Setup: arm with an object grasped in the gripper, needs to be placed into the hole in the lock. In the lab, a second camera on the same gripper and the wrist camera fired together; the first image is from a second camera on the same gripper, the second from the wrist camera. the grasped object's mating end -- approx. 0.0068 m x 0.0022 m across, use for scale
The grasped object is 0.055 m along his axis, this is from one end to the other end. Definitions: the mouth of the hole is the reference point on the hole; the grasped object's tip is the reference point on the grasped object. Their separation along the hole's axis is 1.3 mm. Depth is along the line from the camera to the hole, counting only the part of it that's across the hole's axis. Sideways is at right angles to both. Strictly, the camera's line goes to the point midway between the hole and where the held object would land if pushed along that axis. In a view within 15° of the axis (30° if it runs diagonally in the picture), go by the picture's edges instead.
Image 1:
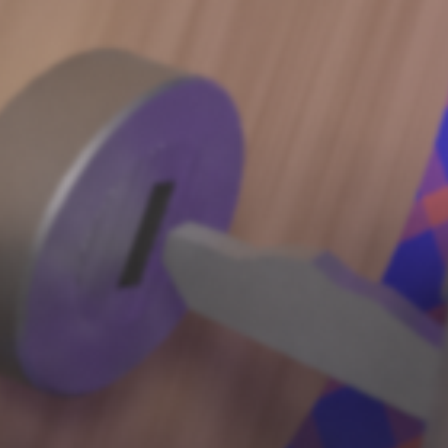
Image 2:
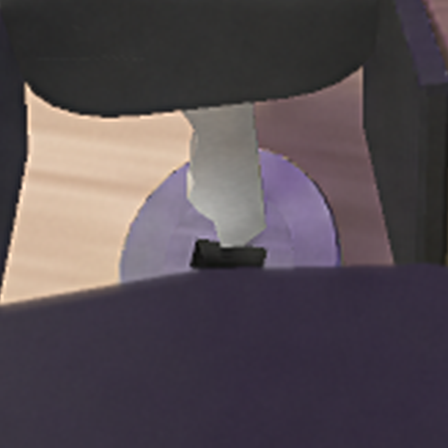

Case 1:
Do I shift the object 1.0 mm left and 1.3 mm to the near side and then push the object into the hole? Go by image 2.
Not yet. Swing the object's back end 4 deg left, pivoting on its tip. Roll it 16 deg clockwise, as seen from its back end. Then make that move, and guide it straight in.
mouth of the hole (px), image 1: (146, 234)
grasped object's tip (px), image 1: (175, 240)
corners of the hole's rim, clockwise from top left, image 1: (153, 181), (176, 180), (139, 285), (114, 289)
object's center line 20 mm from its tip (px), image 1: (421, 354)
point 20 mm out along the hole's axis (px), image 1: (400, 327)
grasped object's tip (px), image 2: (232, 234)
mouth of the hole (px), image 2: (228, 258)
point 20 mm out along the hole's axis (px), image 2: (196, 156)
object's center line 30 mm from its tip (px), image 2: (207, 70)
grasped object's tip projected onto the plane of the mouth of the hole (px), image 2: (234, 240)
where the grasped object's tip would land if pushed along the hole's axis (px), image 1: (160, 234)
